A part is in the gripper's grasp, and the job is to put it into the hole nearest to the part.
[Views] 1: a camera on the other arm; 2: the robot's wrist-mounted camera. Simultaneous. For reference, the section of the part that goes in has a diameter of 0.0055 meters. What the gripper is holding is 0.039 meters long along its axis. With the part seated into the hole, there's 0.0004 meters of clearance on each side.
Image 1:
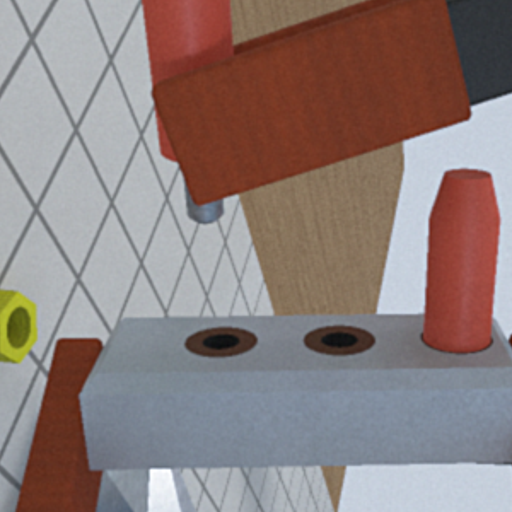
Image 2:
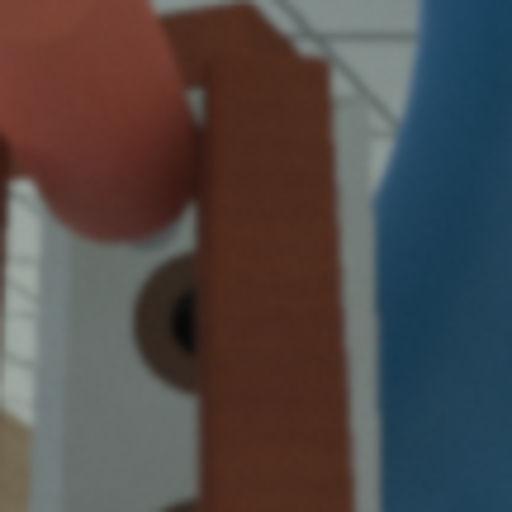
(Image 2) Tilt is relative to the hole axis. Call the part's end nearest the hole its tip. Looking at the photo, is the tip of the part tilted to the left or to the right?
To the right.
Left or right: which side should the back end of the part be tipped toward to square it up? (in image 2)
Right
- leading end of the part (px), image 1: [206, 218]
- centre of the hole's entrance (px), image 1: [221, 341]
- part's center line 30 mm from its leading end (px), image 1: [187, 8]
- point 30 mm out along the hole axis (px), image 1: [210, 162]
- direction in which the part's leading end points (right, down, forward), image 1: [0.00, 0.82, 0.58]
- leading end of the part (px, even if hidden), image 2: [148, 218]
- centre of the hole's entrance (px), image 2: [209, 322]
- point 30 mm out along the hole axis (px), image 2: [232, 191]
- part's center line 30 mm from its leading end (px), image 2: [64, 46]
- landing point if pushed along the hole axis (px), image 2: [140, 314]
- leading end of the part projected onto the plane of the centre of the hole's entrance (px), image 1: [215, 355]
